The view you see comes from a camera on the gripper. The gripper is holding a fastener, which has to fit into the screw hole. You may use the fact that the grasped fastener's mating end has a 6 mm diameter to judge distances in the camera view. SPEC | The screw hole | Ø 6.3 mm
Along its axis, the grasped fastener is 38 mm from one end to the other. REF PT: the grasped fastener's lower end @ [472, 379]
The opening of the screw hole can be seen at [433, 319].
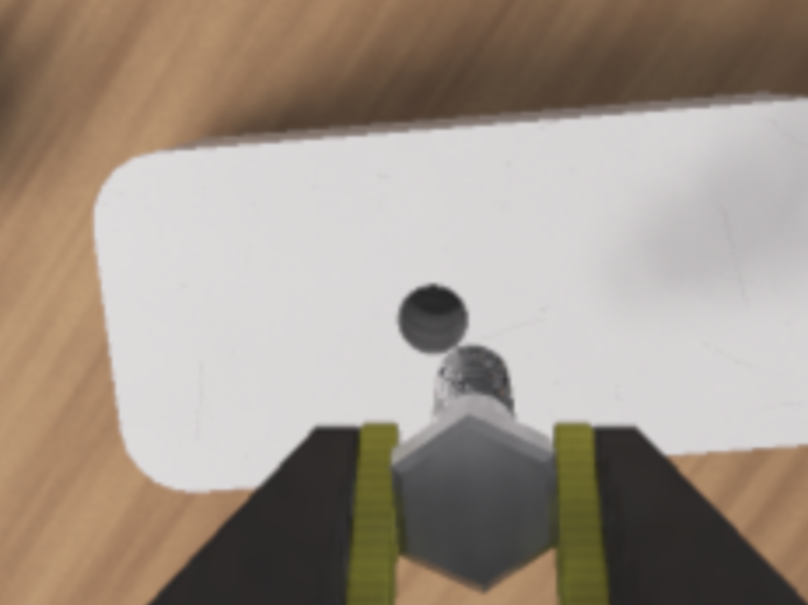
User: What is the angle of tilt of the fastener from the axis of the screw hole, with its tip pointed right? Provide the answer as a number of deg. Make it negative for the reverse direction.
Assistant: 0.0
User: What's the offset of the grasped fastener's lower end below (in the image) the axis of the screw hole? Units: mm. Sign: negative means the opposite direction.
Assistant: 2.5
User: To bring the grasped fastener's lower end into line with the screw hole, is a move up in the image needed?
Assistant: yes
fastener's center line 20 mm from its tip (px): [474, 435]
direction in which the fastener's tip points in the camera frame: [0.00, -0.25, 0.97]
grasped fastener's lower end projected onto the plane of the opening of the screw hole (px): [472, 347]
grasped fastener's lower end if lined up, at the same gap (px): [429, 348]
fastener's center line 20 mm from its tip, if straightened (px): [474, 435]
